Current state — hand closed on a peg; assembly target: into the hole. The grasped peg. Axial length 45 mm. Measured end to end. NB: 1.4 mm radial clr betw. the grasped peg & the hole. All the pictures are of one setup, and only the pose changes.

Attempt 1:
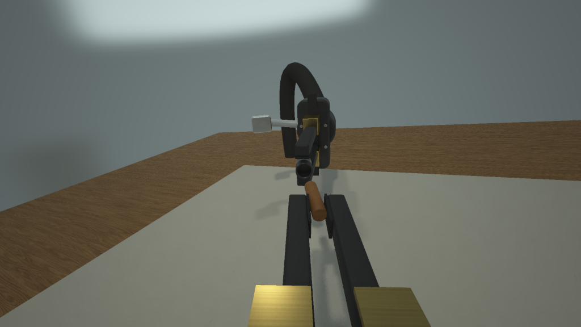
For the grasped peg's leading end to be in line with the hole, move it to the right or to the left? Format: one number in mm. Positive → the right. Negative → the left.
-5
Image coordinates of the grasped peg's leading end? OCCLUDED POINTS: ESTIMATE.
(310, 186)
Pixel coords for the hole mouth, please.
(304, 171)
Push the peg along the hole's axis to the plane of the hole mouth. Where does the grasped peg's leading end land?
(309, 173)

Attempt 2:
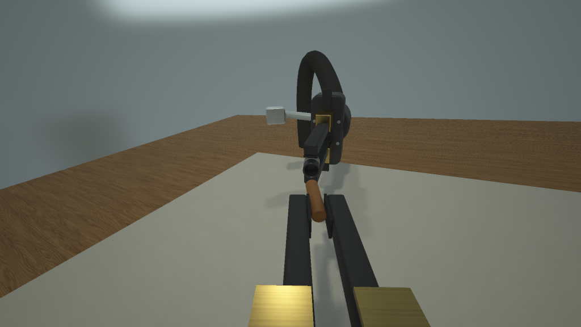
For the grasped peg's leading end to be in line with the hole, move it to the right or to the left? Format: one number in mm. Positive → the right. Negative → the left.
-1
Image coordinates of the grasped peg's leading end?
(311, 184)
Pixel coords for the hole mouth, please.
(311, 170)
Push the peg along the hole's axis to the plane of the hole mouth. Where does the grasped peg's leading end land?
(312, 169)

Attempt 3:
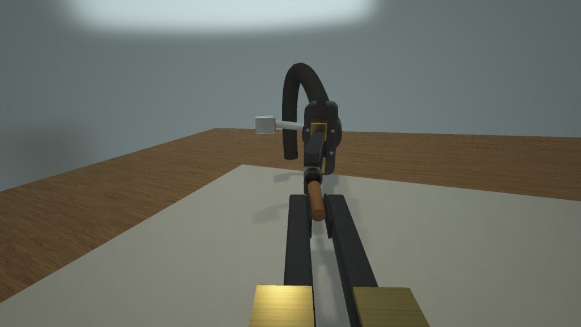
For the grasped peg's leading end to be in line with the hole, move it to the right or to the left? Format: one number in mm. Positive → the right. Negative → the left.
0
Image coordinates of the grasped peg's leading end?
(314, 186)
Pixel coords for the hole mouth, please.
(313, 180)
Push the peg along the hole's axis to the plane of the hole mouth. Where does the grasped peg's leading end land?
(313, 180)

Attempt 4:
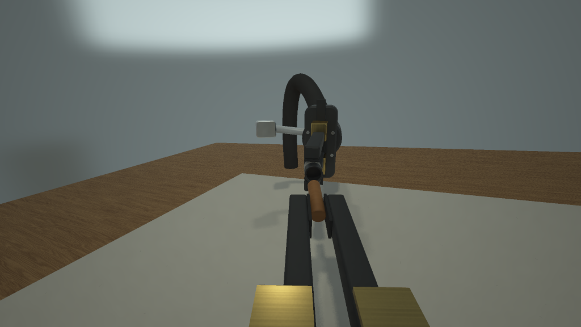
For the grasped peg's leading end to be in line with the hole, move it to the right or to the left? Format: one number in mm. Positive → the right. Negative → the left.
2
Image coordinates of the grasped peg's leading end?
(313, 185)
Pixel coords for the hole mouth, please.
(313, 174)
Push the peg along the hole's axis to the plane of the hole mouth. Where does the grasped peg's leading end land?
(312, 180)

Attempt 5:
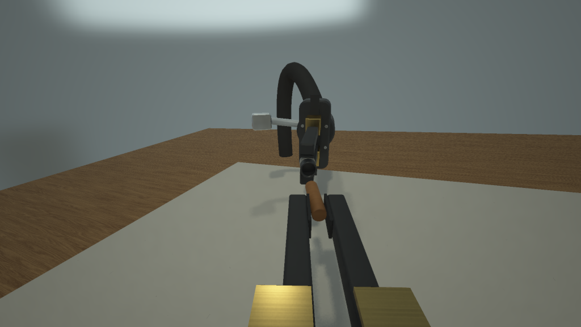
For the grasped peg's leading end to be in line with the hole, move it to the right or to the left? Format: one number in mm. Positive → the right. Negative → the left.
0
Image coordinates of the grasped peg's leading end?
(311, 186)
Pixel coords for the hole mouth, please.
(308, 170)
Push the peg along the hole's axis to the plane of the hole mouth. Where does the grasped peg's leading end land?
(308, 171)

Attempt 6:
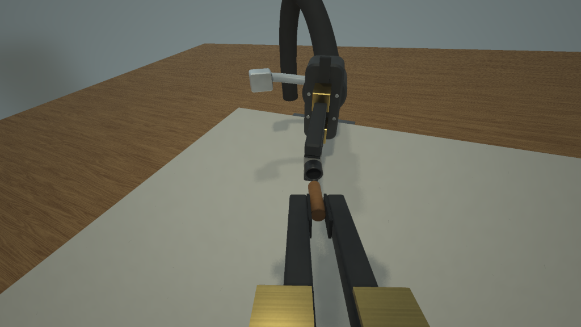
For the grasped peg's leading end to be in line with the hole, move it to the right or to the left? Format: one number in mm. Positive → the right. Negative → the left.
0
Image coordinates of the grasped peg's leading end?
(314, 186)
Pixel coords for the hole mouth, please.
(313, 174)
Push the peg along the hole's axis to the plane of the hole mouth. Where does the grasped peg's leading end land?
(313, 177)

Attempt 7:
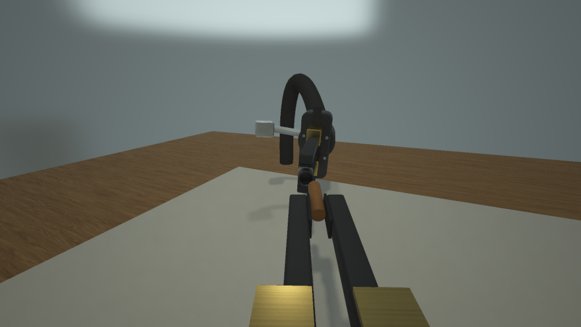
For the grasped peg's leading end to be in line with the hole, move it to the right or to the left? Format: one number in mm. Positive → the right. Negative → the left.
-7
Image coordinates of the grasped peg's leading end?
(314, 186)
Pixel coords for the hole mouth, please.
(306, 179)
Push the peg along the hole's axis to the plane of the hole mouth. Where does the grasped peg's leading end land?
(311, 171)

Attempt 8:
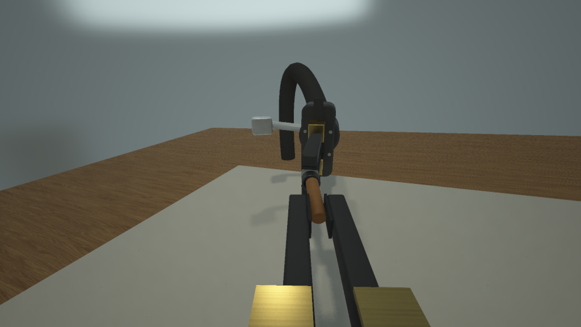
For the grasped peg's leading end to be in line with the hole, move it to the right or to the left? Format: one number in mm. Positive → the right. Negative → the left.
-1
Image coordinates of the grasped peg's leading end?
(311, 182)
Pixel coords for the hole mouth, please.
(311, 183)
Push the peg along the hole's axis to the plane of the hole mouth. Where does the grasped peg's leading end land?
(311, 178)
